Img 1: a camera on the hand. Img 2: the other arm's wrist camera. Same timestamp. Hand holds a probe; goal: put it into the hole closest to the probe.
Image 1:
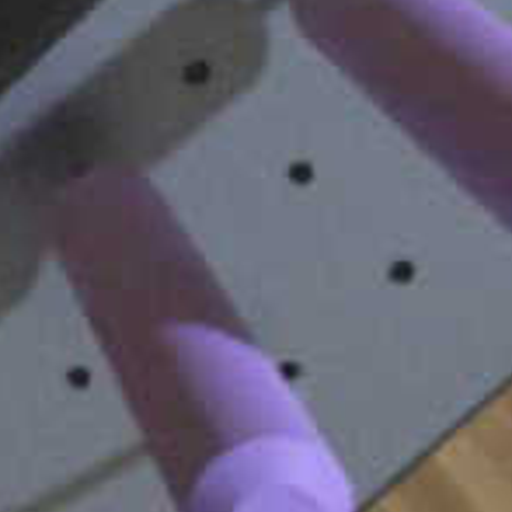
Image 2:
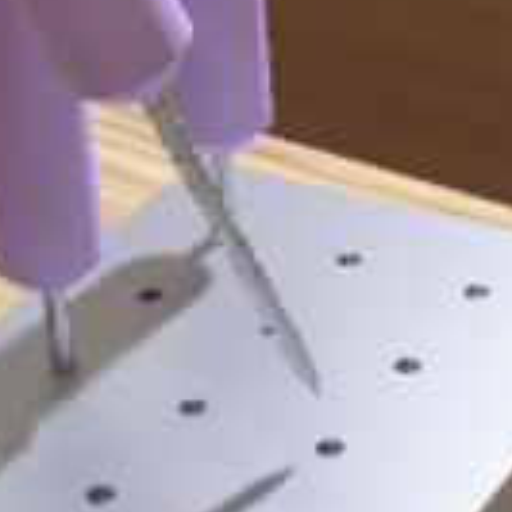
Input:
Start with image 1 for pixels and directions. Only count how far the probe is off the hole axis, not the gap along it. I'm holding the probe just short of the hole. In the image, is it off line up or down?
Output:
up

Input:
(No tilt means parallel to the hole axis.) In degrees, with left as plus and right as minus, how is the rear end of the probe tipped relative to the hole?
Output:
+21°

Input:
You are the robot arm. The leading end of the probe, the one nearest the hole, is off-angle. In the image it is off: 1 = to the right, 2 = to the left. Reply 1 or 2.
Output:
1
